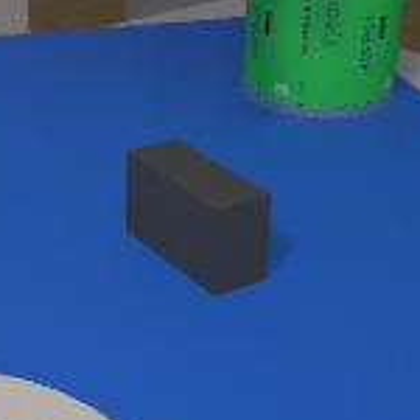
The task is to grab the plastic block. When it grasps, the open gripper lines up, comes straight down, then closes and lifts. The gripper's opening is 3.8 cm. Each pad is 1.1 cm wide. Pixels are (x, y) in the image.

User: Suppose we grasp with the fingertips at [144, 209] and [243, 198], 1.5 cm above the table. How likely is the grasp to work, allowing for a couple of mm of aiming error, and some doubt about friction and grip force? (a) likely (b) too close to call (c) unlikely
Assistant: b
